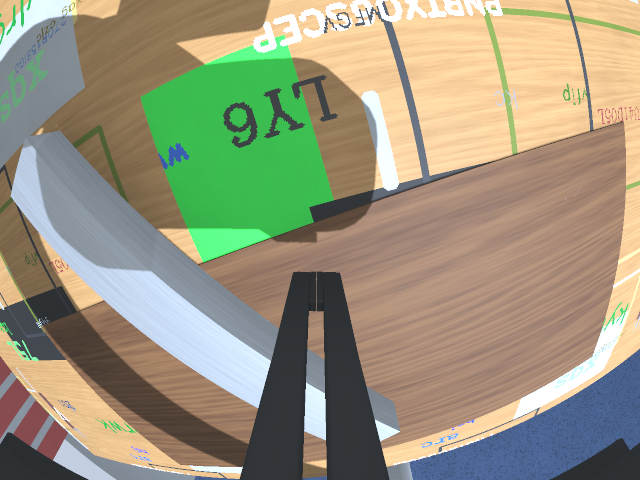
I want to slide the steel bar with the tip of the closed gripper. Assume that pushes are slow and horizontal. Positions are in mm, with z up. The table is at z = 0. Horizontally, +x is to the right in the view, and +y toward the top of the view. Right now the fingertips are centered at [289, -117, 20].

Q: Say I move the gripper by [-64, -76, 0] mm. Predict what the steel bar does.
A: It slides, and turns clockwise by about 25° (seen from above).

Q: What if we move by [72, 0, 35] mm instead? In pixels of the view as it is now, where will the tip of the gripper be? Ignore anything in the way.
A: [529, 321]

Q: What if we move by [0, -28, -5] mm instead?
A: [316, 323]

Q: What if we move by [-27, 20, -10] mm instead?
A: [247, 218]

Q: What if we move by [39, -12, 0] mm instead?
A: [412, 300]

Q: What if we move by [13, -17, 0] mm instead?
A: [349, 311]
